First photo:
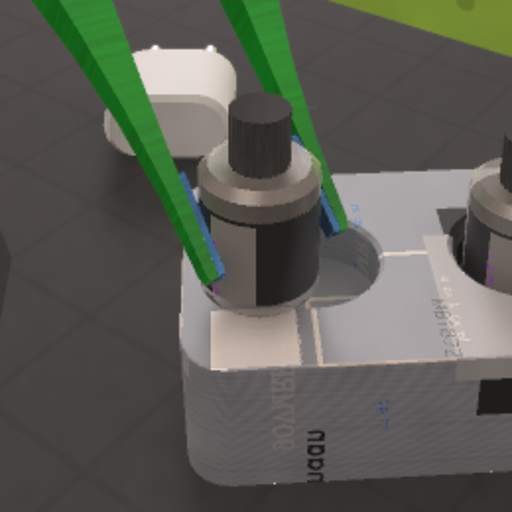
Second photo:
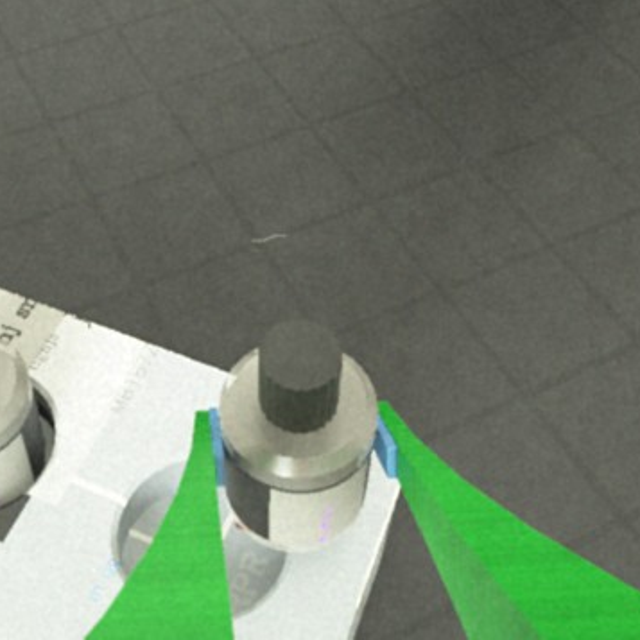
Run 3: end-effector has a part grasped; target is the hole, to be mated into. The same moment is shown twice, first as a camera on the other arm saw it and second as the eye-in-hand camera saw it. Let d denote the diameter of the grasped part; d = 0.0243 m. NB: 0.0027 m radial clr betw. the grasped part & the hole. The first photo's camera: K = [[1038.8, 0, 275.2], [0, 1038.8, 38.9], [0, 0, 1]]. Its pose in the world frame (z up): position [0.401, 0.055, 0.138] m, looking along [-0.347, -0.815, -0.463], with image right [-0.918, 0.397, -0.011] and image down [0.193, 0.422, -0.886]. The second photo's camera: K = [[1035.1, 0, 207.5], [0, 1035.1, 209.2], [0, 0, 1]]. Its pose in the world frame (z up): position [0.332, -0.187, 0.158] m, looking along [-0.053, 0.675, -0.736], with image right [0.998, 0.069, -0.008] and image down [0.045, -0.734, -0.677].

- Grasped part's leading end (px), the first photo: x=259, y=284
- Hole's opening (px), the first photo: x=311, y=257
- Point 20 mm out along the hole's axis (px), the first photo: x=312, y=182
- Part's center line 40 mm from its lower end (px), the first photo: x=260, y=116
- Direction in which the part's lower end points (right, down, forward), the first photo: [-0.01, 0.90, 0.44]
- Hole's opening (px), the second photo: x=202, y=532
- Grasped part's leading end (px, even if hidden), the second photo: x=294, y=489
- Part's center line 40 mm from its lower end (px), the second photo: x=300, y=361
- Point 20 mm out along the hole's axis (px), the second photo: x=201, y=475
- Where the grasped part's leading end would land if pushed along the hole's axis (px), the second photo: x=293, y=499
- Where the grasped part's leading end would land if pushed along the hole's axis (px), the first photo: x=259, y=298
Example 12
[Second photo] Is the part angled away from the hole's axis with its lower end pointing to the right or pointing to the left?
Right
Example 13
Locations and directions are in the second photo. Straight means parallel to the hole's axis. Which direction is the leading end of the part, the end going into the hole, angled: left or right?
right
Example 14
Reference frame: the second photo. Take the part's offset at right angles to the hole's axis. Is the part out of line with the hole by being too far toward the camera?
No
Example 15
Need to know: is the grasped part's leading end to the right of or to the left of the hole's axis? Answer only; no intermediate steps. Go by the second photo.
Right
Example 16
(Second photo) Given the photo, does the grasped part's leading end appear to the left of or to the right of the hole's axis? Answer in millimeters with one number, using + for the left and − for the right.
-15.5
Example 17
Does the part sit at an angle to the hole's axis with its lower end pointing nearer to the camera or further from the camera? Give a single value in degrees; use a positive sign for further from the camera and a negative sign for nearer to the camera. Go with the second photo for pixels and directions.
1.2
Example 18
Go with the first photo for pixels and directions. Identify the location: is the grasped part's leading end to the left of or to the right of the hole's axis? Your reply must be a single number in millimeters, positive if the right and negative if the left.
-11.3
